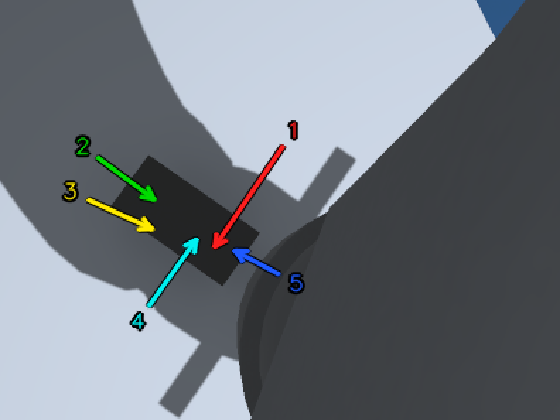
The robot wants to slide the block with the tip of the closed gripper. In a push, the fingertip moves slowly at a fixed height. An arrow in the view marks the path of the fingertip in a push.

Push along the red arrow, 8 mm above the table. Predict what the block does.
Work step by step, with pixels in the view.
The push goes from (282, 146) to (214, 246).
In the view, it goes mostly down.
The center of mass is at (188, 223).
The push's line passes right of the center of mass.
Pushing down, right of the center of mass, turns it clockwise.
Answer: It slides, and turns clockwise by about 40° (seen from above).
